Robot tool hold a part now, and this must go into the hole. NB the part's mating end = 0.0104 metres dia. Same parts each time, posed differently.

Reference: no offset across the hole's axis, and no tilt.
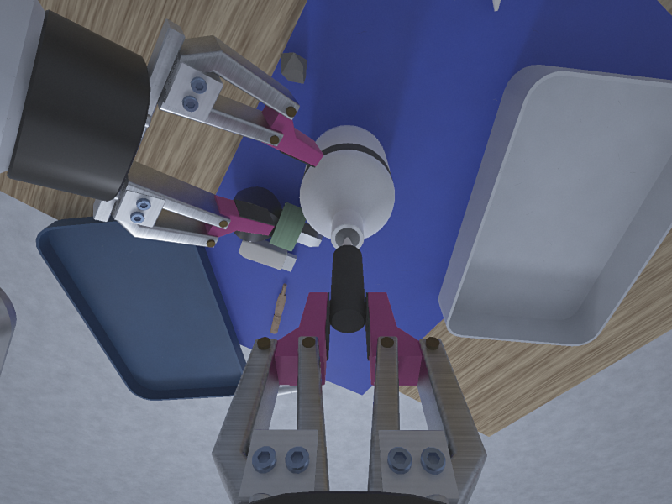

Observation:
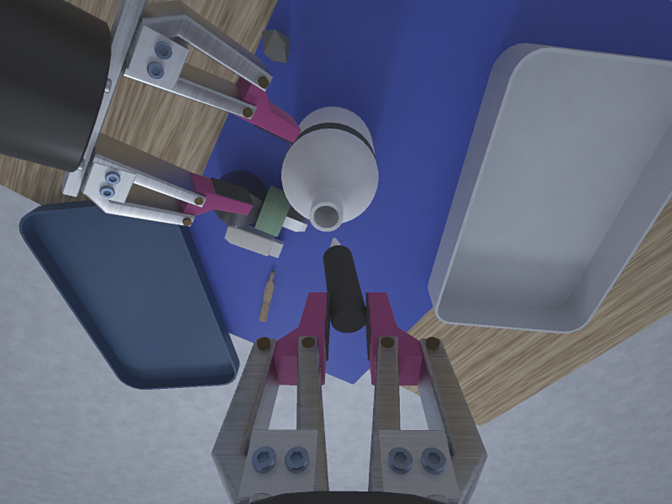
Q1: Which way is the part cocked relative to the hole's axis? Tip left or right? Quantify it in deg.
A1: Left, 7°

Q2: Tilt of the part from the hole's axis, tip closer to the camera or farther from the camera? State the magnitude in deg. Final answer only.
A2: Farther, 1°

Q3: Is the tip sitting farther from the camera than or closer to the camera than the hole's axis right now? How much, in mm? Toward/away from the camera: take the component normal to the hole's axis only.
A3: Farther, 11.4 mm

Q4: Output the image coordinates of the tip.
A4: [334, 239]

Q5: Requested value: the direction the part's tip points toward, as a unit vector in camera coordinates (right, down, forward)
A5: [-0.11, -0.54, 0.83]

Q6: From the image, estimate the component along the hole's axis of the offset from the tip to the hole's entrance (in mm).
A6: 3.5 mm

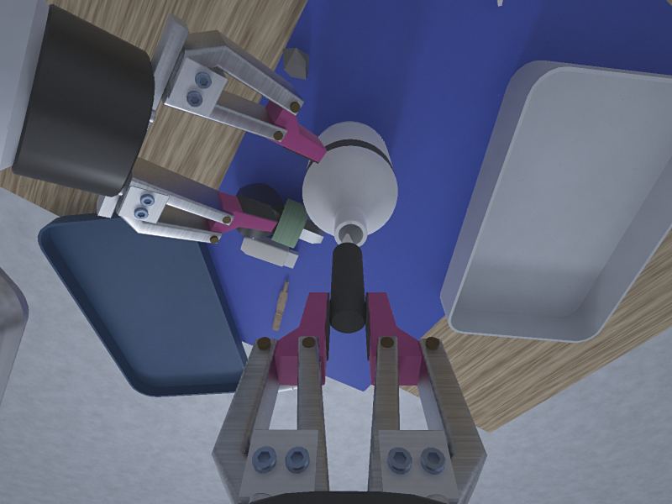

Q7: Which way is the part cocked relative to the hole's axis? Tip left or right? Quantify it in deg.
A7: 0°

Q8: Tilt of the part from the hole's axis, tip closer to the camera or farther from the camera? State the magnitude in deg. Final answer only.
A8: Closer, 2°

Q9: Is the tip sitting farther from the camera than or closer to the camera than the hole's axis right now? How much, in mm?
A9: Closer, 0.6 mm

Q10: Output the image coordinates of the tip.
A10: [347, 235]

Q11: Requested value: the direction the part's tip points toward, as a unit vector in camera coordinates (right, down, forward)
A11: [0.01, -0.58, 0.81]

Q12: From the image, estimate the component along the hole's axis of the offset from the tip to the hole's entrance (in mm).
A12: 1.3 mm
